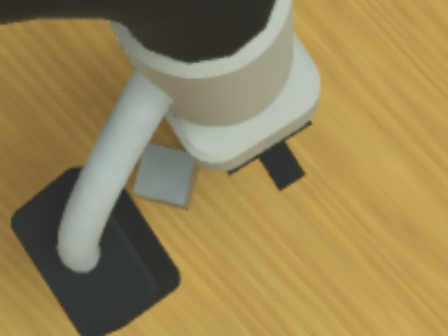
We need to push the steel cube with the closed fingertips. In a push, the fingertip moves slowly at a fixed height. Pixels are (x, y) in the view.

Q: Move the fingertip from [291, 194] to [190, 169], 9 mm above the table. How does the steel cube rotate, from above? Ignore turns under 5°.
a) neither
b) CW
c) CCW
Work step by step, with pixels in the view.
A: In the view, it goes mostly left.
The center of mass is at [167, 177].
The push's line passes above the center of mass.
Pushing left, above the center of mass, turns it counterclockwise.
Answer: c
